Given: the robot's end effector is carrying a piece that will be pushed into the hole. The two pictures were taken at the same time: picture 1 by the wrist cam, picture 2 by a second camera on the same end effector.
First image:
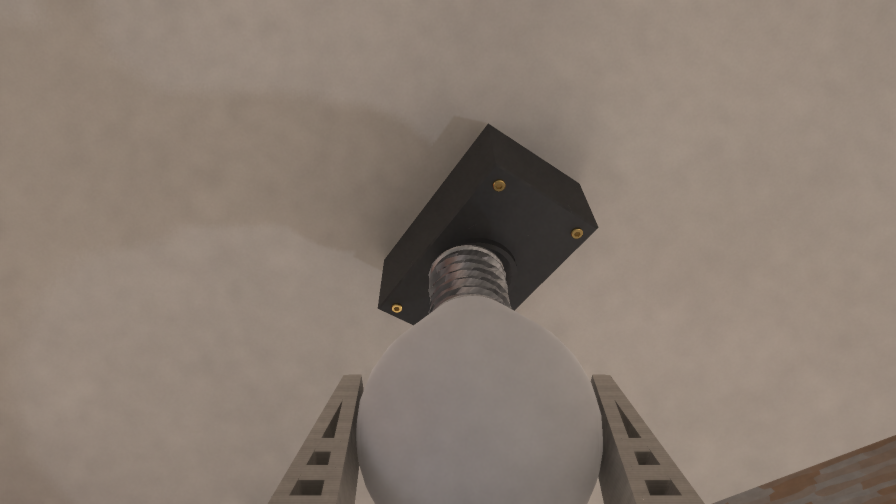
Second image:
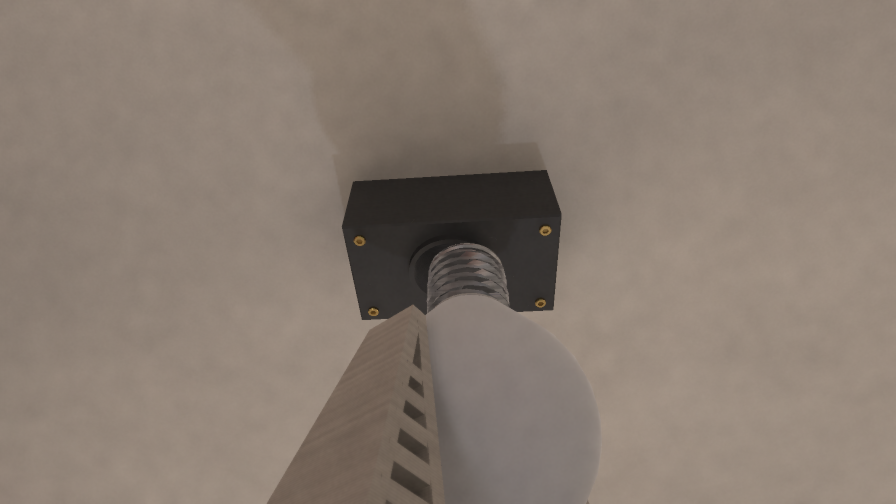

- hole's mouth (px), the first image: [475, 276]
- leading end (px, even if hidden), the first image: [467, 273]
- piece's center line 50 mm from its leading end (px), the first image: [475, 394]
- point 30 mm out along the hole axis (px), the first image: [481, 336]
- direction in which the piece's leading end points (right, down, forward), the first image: [-0.01, -0.59, 0.80]
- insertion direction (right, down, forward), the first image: [-0.01, -0.59, 0.80]
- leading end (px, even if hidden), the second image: [465, 271]
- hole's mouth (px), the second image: [450, 273]
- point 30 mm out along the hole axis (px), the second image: [452, 333]
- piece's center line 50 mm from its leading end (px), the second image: [474, 393]
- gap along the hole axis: 9.8 mm
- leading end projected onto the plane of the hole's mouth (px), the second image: [464, 254]
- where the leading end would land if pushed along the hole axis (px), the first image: [465, 256]
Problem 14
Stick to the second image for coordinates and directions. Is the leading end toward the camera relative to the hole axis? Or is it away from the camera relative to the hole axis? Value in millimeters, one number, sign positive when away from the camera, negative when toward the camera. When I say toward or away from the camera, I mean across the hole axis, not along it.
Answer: -8.3
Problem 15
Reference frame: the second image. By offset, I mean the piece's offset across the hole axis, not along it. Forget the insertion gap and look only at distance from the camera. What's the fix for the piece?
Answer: Move it away from the camera.
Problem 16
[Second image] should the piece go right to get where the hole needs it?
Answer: no
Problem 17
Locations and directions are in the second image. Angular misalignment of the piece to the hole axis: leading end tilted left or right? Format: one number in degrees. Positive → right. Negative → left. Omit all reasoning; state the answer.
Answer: 0
